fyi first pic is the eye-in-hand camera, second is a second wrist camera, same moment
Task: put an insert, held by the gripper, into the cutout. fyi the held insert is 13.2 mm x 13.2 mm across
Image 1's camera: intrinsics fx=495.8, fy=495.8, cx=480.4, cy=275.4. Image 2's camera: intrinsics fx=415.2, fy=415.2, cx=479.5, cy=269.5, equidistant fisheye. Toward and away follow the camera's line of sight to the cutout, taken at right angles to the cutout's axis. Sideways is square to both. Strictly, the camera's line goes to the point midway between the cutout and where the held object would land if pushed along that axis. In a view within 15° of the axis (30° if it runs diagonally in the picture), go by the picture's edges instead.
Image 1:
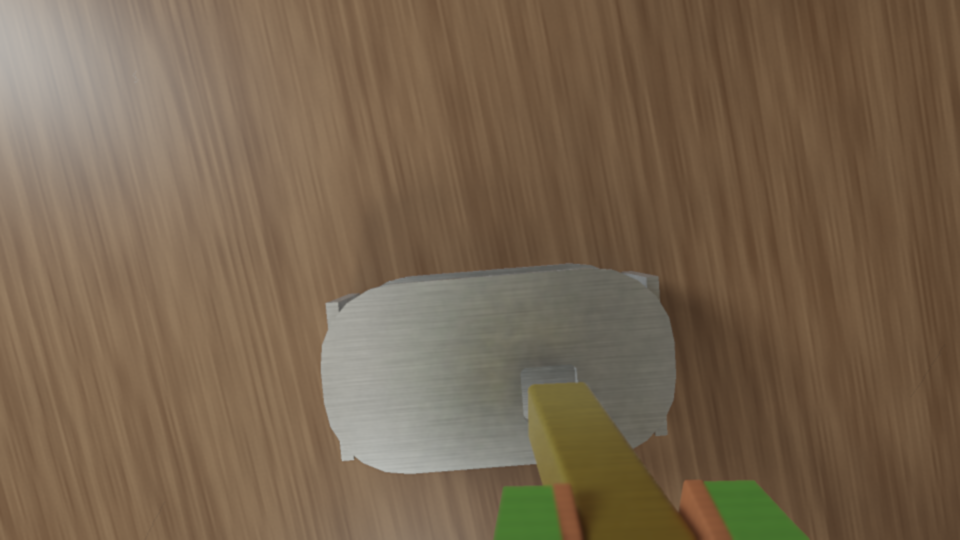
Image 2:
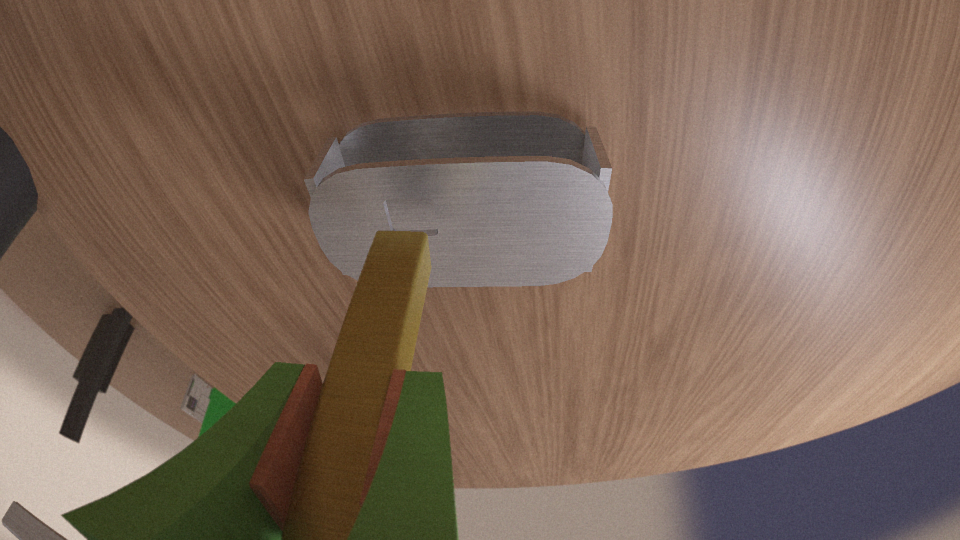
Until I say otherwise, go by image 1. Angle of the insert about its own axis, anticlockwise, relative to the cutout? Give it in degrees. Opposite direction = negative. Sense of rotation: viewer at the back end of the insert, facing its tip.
-3
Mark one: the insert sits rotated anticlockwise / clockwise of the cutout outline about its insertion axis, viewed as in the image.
clockwise
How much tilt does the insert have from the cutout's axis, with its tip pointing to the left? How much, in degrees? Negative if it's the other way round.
0
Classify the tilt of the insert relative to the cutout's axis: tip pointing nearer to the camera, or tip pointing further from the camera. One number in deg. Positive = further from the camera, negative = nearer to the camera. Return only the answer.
-4
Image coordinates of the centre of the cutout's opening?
[550, 393]
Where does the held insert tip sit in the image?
[557, 410]
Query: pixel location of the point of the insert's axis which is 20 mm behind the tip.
[578, 455]
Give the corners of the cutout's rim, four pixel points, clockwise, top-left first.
[520, 368], [576, 364], [579, 418], [524, 423]
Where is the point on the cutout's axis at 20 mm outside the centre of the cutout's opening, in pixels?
[563, 423]
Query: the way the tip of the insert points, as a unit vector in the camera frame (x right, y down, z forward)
[-0.04, -0.13, 0.99]
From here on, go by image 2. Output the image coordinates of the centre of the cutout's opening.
[411, 218]
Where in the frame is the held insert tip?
[404, 249]
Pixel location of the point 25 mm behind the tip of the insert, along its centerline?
[382, 327]
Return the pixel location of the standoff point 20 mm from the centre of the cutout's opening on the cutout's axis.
[399, 273]
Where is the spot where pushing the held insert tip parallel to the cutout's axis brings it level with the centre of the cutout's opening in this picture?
[411, 217]
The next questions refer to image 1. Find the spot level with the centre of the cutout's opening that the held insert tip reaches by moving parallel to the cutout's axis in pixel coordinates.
[550, 394]
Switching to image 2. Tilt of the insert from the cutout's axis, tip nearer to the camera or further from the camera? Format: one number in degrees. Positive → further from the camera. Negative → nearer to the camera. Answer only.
3
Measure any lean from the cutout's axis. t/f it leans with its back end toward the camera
true
